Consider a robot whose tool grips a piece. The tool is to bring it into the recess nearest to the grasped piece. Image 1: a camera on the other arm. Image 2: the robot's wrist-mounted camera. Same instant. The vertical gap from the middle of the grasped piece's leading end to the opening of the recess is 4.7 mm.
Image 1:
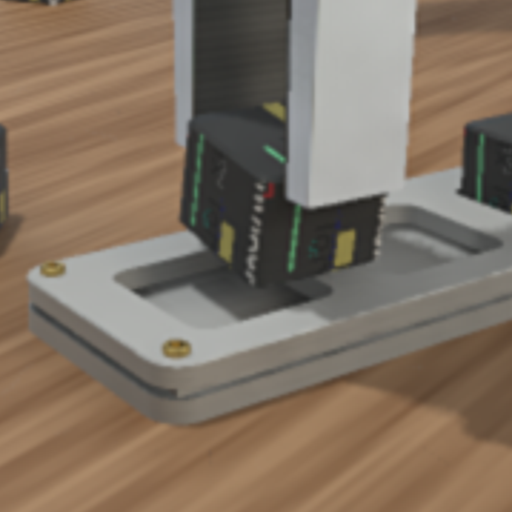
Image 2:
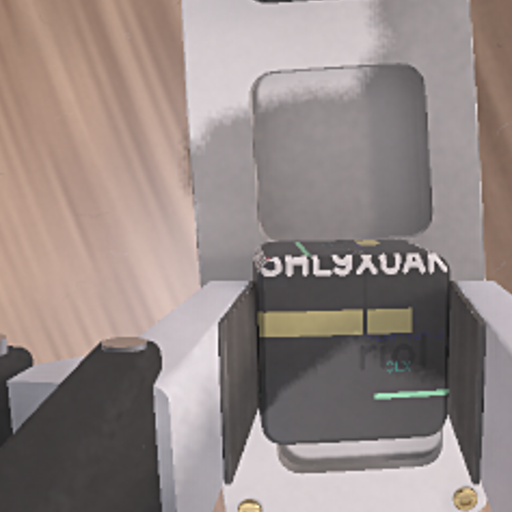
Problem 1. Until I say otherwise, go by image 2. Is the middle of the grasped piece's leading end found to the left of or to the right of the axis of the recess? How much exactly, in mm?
Left, 3.8 mm
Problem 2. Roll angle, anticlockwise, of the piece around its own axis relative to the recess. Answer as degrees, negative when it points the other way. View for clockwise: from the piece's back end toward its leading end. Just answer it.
-4
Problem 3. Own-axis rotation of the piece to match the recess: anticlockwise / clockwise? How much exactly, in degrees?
Anticlockwise, 4 deg
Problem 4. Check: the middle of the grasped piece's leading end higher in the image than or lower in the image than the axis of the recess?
Higher
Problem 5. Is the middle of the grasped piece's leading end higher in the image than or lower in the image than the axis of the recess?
Higher
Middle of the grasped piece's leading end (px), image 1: [276, 240]
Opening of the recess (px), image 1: [222, 283]
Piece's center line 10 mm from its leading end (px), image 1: [282, 196]
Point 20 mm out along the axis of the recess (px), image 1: [223, 185]
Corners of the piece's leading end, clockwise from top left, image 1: [178, 221], [296, 197], [378, 260], [254, 289]
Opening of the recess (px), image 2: [356, 392]
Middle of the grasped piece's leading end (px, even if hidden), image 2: [336, 322]
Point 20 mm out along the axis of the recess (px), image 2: [356, 425]
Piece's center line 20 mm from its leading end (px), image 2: [353, 347]
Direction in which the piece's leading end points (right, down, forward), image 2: [-0.16, -0.12, 0.98]
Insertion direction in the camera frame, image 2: [0.00, -0.12, 0.99]
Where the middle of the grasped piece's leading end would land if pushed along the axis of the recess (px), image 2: [336, 317]
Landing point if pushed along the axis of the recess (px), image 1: [276, 262]
